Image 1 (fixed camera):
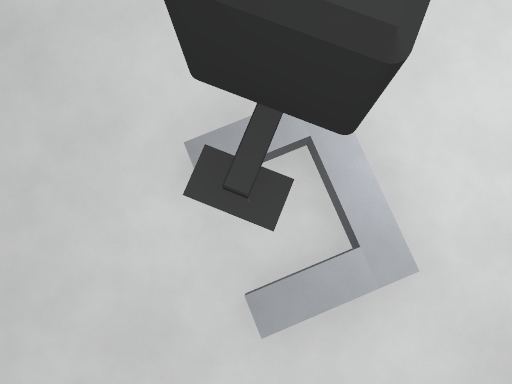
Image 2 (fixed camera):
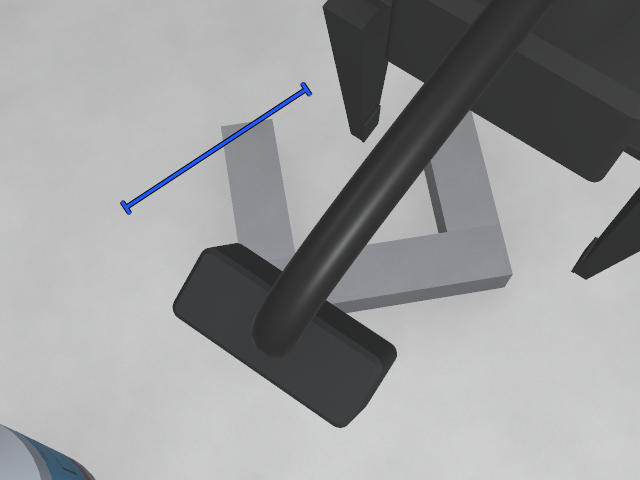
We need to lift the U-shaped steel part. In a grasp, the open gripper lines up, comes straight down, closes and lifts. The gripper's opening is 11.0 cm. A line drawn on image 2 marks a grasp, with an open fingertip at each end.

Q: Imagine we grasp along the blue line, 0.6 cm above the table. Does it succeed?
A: No
